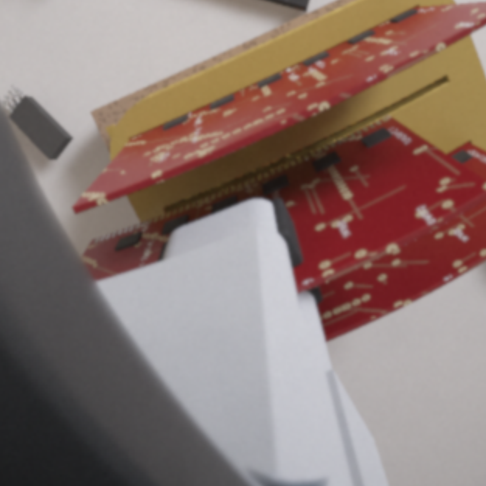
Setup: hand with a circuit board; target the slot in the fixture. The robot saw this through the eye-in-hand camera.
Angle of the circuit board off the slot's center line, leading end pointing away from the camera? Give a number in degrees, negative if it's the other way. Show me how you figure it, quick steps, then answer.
If it were straight, the circuit board would be seen about 20° from end-on
It's seen about 21° from end-on
Its tail end leans 21 - 20 = 1° away from the camera, so its leading end points toward the camera
=> -1
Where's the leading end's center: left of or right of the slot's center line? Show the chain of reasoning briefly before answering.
Leading end at [236, 187], slot at [310, 149]
Gap along the axis ≈ 7.3 mm
Pushed straight in, it lands at [236, 179]
Its miss has a component of 79.6 px left
Scale that way ≈ 3.41 px/mm
Offset = 79.6 / 3.41 = 23.3 mm
=> left
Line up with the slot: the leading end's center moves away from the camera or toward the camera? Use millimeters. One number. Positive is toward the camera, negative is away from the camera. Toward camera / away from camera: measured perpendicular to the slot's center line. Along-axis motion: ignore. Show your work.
Leading end at [236, 187], slot at [310, 149]
Gap along the axis ≈ 7.3 mm
Pushed straight in, it lands at [236, 179]
Its miss has a component of 8.5 px away from the camera
Scale that way ≈ 3.19 px/mm
Offset = 8.5 / 3.19 = 2.7 mm
=> 2.7
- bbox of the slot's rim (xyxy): [169, 79, 443, 211]
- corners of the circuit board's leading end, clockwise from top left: [98, 236], [381, 118], [383, 123], [101, 241]
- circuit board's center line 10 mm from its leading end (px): [236, 201]
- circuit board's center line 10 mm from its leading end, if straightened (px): [237, 200]
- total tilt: 1°
